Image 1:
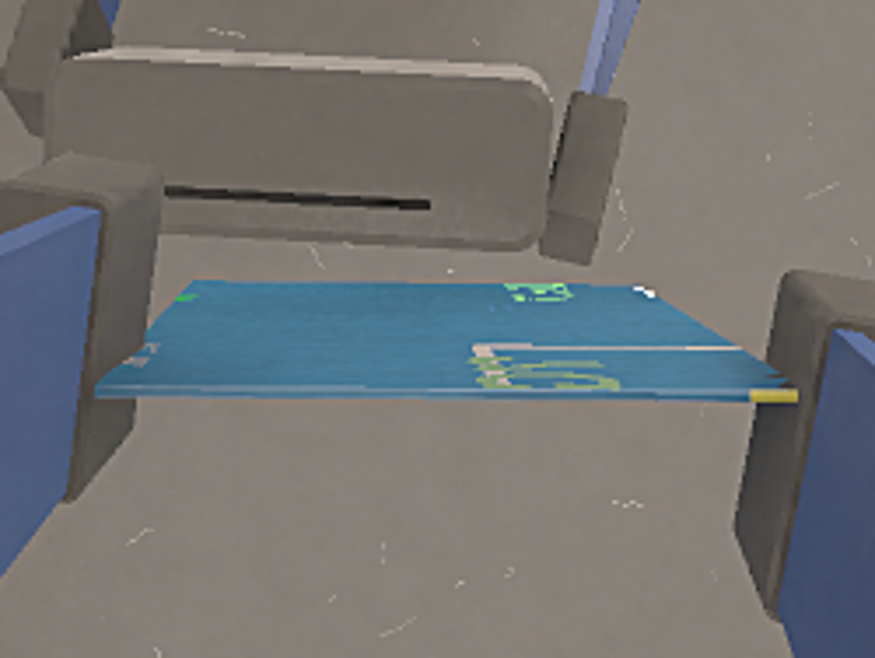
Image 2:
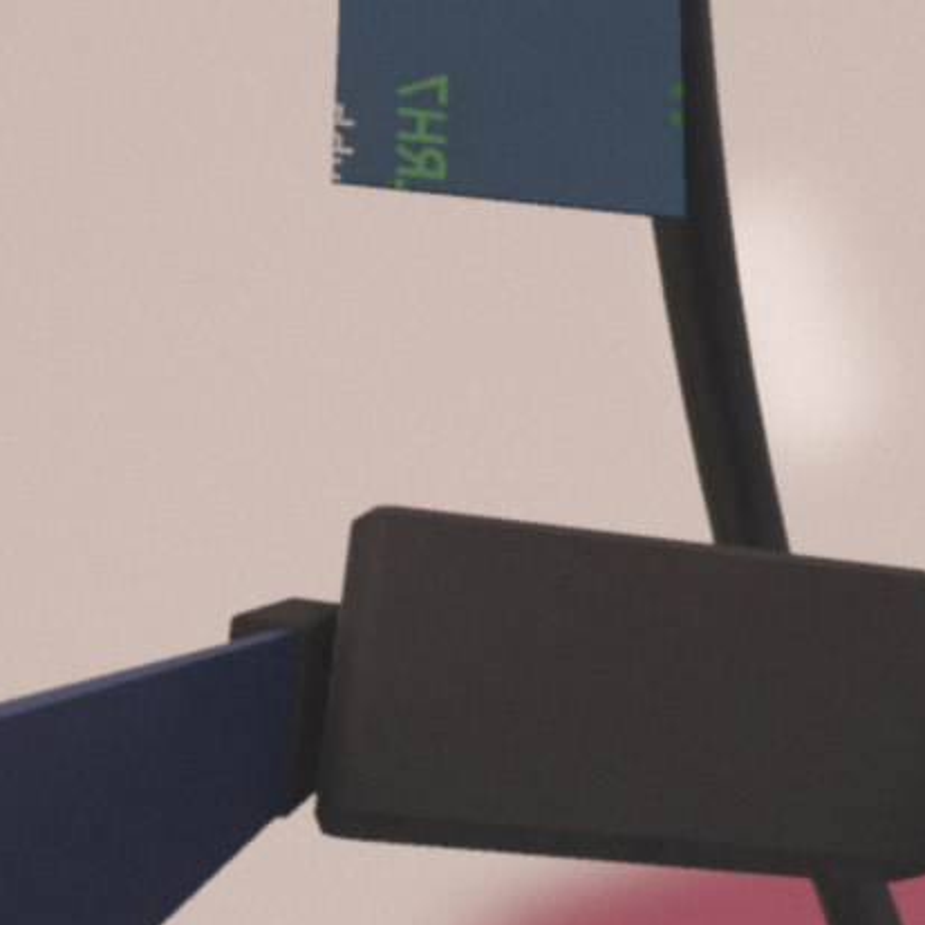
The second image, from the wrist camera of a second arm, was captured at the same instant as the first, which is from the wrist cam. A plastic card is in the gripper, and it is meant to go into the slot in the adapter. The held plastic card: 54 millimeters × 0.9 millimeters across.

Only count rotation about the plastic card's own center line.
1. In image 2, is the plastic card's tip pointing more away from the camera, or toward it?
toward
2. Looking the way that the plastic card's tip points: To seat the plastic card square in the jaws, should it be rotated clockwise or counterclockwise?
clockwise
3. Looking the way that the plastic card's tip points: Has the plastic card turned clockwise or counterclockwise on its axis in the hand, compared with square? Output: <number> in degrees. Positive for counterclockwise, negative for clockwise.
8
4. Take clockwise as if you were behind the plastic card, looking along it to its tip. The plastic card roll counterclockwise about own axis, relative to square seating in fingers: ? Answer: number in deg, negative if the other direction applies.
8
